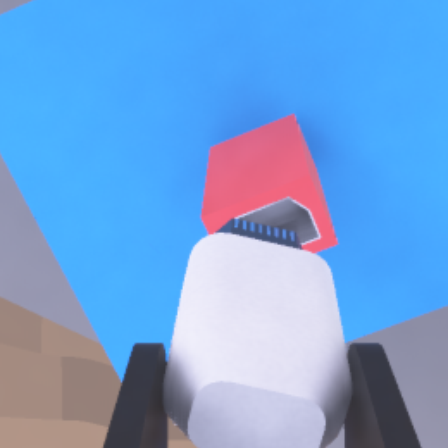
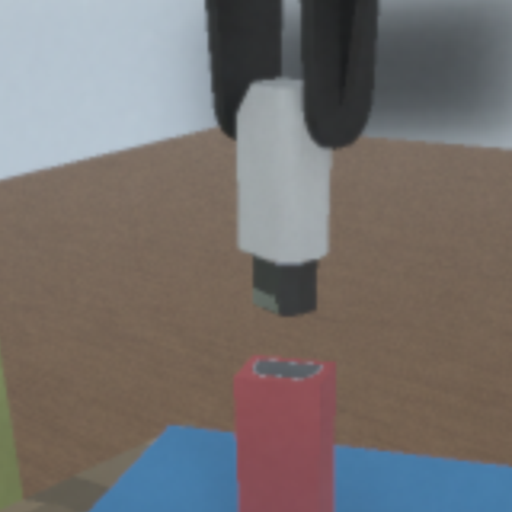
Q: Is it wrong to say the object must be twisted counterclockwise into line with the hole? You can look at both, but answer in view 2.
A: No

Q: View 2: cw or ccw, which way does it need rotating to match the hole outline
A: ccw

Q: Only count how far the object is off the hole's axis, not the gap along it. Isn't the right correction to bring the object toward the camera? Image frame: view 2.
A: No

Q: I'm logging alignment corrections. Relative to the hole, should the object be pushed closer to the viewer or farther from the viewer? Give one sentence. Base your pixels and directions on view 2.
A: It should be pushed farther from the viewer.

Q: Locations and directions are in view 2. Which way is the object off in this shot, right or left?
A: It's off to the left.
